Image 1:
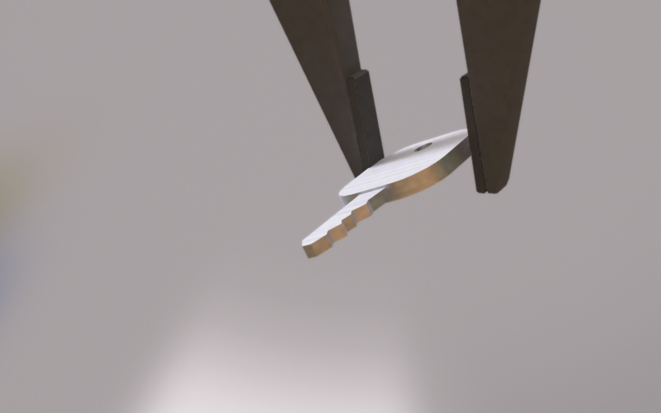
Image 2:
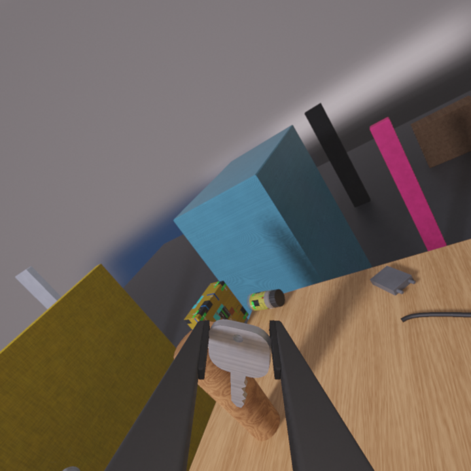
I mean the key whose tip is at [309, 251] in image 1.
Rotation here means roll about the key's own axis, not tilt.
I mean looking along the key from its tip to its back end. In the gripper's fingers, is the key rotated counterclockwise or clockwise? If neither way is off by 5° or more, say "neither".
Counterclockwise
